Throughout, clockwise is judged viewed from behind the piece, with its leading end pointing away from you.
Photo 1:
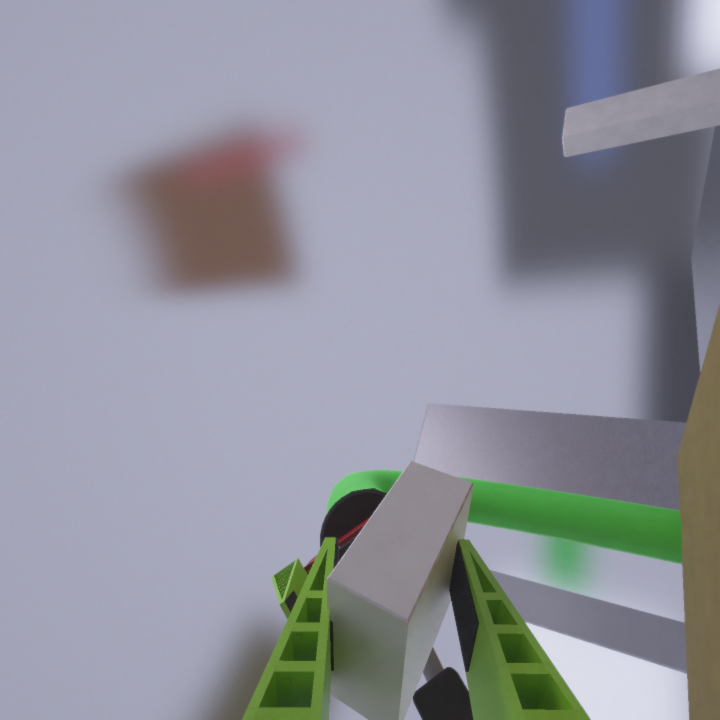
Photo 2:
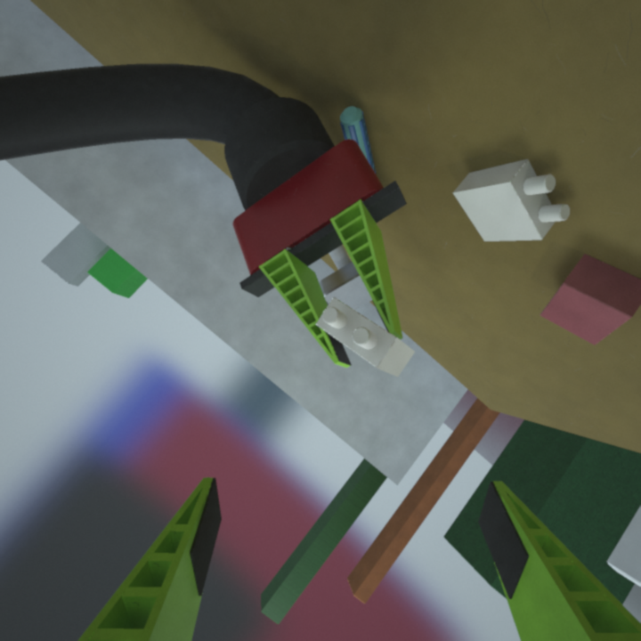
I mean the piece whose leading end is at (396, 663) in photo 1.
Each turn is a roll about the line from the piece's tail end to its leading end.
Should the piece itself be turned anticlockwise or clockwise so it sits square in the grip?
anticlockwise
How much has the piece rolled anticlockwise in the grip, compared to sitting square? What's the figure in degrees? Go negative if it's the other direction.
-29
